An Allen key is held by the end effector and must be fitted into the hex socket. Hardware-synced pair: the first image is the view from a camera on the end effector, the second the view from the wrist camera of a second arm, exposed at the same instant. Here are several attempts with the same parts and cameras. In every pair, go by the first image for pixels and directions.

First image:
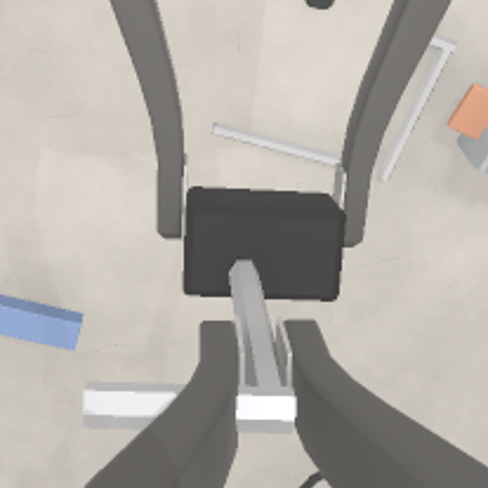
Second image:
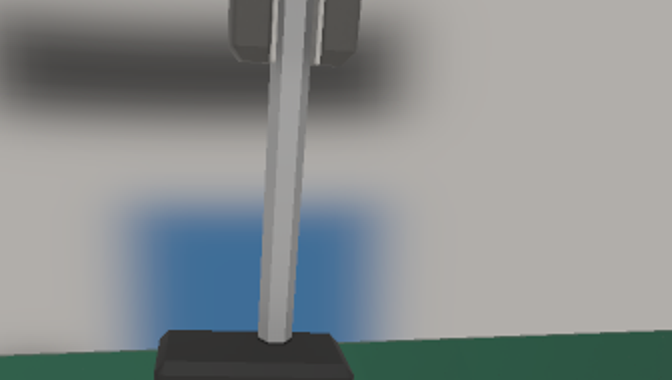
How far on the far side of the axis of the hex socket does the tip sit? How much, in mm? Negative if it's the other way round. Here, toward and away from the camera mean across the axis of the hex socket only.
0.0
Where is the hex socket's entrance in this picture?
(243, 271)
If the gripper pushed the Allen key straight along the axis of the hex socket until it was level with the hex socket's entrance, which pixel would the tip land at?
(243, 272)

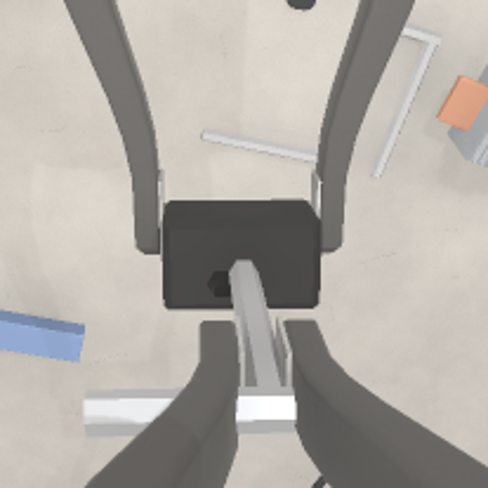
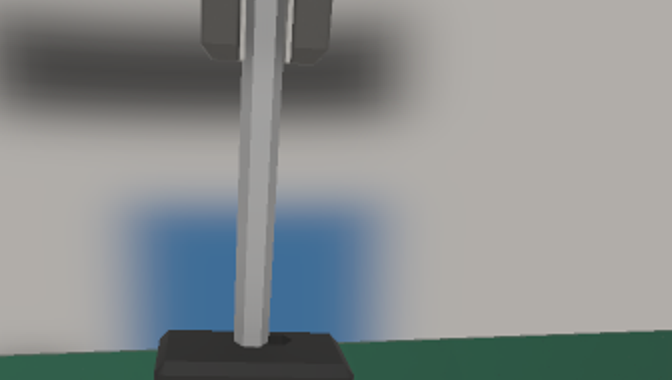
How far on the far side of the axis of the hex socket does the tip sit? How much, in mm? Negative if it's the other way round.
-2.0
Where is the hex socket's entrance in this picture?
(222, 284)
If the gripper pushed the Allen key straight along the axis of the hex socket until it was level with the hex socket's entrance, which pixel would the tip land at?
(243, 272)

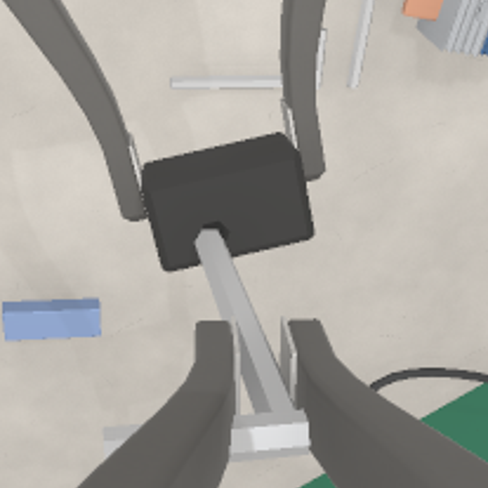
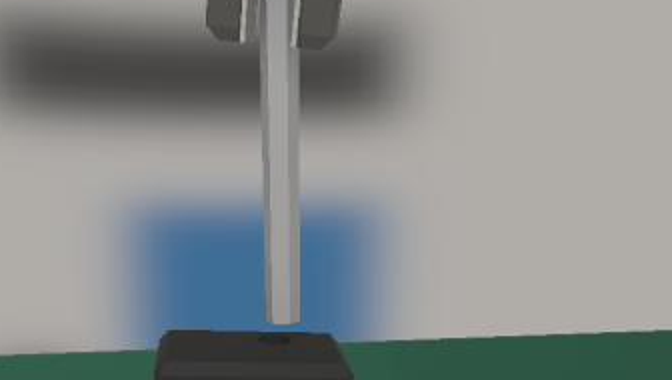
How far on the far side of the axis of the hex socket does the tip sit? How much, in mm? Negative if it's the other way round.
0.0
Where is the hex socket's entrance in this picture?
(214, 235)
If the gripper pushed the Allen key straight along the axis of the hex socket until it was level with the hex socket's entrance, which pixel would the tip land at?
(208, 236)

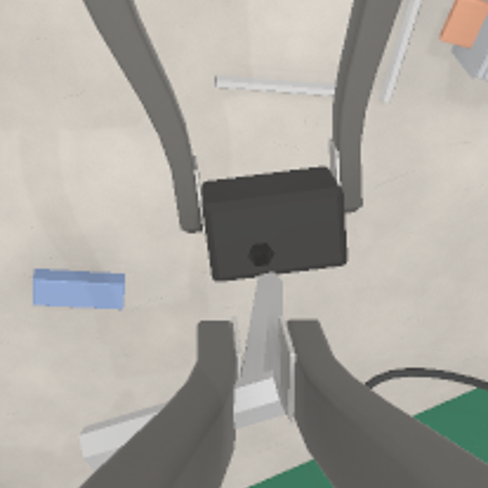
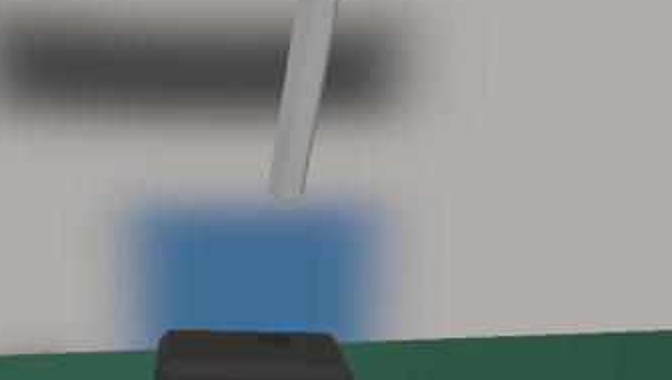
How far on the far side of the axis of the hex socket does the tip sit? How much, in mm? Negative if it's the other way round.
-2.6
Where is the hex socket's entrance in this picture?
(261, 254)
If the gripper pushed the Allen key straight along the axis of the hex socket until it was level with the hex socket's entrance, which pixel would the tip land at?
(259, 245)

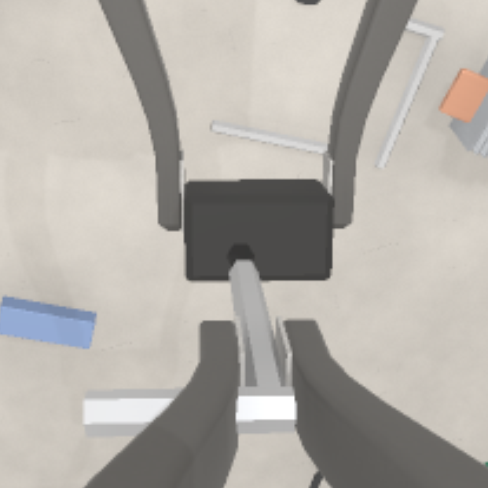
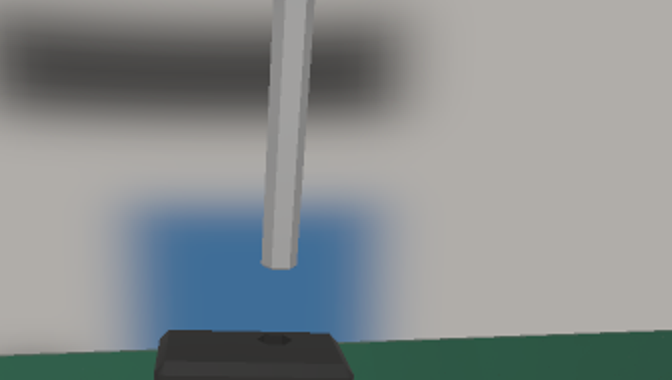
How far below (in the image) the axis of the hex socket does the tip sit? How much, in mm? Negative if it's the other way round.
0.0
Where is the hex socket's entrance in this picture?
(240, 256)
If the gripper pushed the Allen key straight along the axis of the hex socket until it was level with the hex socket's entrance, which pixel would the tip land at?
(240, 256)

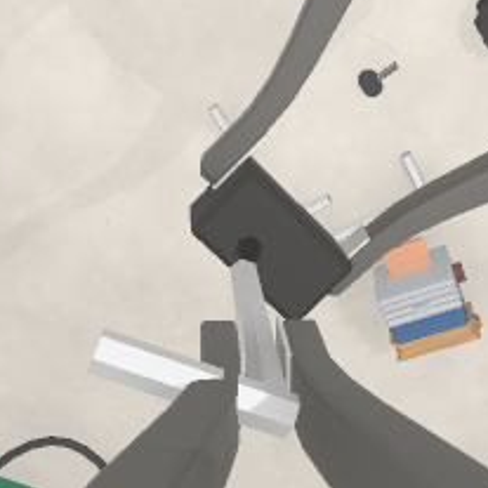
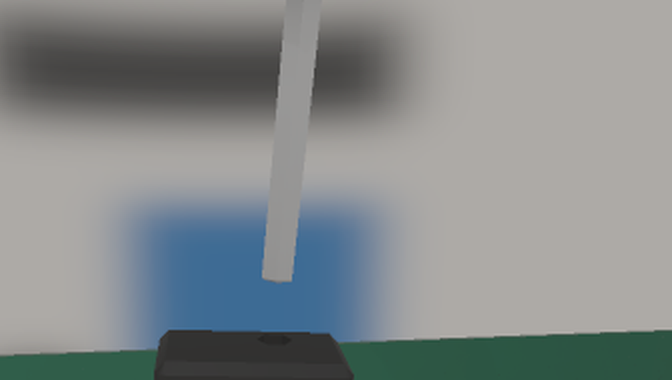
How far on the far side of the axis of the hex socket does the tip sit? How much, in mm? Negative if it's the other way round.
1.4
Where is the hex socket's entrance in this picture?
(248, 249)
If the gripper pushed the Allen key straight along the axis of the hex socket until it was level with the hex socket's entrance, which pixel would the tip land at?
(239, 258)
